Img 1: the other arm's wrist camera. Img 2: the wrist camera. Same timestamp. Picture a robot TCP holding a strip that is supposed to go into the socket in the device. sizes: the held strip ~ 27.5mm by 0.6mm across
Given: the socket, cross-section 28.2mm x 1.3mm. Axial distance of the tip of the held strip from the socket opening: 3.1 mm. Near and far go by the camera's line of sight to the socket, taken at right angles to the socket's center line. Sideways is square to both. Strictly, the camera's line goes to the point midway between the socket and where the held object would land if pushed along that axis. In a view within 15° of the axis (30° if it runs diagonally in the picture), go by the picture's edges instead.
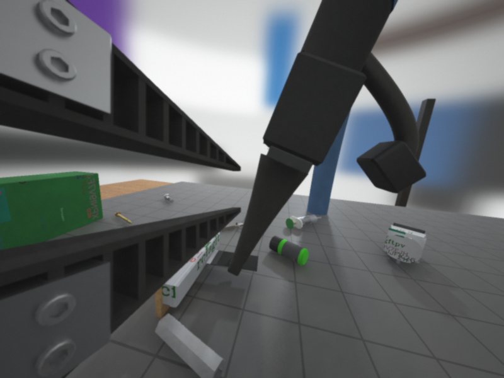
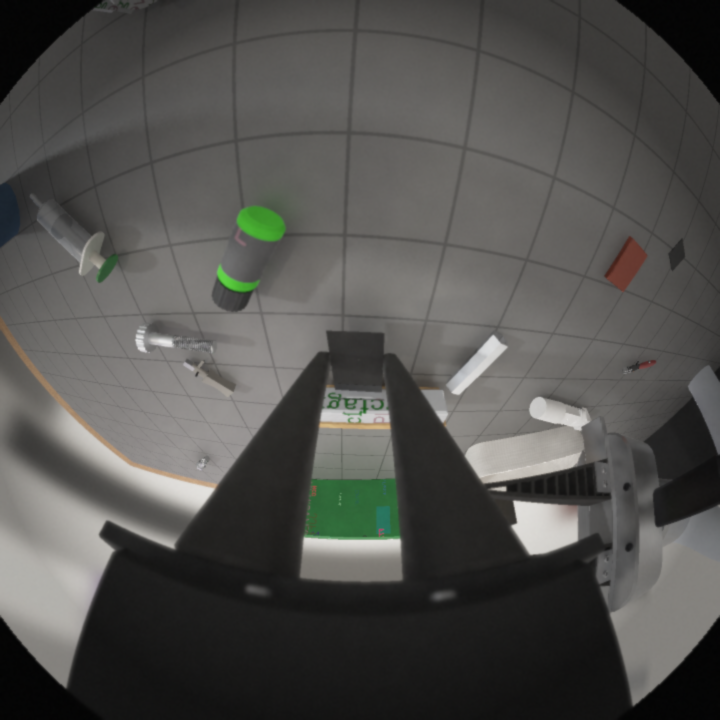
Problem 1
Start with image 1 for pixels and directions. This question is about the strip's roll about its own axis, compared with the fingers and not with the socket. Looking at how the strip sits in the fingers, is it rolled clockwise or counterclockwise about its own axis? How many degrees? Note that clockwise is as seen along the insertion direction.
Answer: clockwise, 5°
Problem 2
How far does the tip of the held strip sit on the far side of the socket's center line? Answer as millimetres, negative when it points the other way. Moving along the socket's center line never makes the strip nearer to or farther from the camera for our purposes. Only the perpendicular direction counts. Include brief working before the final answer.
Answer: Image 1: tip at x=211, y=256, socket at x=207, y=256
Image 2: tip at x=358, y=394, socket at x=361, y=398
Let g be the gap along the axis, d the offset away from image 1's camera, and s the offset downward in image 1
s ≈ -0.6 mm
In image 1 it looks 3.5 mm out along the axis: 0.95 g + 0.33 d = 3.5
In image 2 it looks -1.8 mm across the axis (right is positive): -0.83 d + 0.56 s = -1.8
Solving: g = 3.1 mm, d = 1.8 mm
Final answer: 1.8
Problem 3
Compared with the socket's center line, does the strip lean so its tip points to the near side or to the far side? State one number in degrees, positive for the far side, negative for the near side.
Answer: -3
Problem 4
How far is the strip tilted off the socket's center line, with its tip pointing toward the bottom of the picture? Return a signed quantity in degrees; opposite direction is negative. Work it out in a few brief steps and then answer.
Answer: Tip at x=211, y=256
30 mm back along its center line: x=239, y=260
If it were straight, that would be at x=238, y=261
The difference has a component of 0.8 px toward the top of the picture
At about 1.07 px/mm, that's 0.8 / 1.07 = 0.7 mm
Its tail end leans asin(0.7 / 30) = 1° that way, so its tip points toward the bottom of the picture
Final answer: 1
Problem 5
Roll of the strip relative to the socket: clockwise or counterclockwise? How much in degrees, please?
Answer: clockwise, 5°
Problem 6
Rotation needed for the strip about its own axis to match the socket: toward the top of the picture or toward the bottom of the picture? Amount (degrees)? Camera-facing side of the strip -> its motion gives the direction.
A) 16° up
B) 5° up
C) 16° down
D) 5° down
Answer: D
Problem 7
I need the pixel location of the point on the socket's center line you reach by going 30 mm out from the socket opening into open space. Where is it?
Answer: x=235, y=261
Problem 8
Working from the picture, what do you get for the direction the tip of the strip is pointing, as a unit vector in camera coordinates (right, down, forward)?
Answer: [-0.99, -0.11, 0.10]
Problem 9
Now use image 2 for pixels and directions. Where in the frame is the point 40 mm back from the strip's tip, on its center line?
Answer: x=355, y=346
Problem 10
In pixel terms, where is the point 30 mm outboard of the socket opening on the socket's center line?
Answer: x=363, y=365
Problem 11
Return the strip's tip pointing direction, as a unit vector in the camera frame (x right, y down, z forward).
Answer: [0.03, 0.69, 0.72]
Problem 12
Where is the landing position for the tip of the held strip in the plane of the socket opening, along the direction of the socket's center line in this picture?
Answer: x=358, y=397
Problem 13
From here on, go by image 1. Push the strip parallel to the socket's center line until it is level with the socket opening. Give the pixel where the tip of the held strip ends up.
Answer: x=208, y=255
